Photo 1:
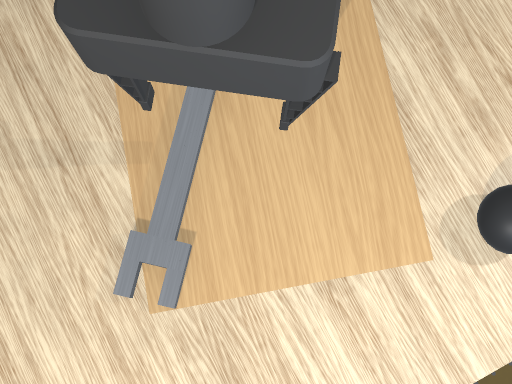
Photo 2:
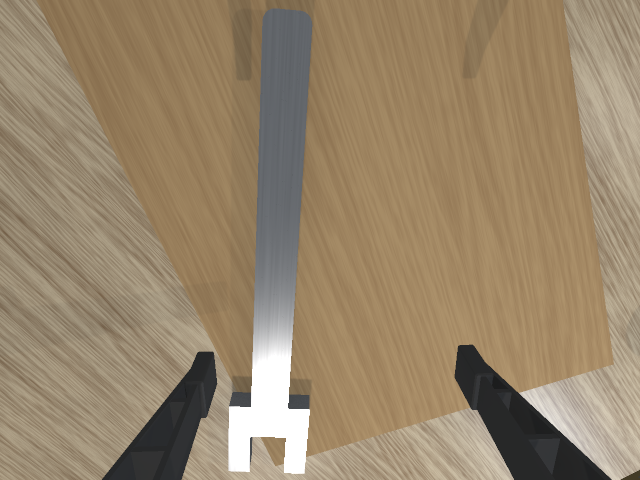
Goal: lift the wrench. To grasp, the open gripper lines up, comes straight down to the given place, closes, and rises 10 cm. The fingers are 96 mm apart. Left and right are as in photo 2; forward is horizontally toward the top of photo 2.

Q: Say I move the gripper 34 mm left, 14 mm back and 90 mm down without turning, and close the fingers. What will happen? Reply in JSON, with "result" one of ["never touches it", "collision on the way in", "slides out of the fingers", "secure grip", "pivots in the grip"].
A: {"result": "secure grip"}

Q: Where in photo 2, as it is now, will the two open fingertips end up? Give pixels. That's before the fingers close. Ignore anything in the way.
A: (192, 297) and (349, 293)
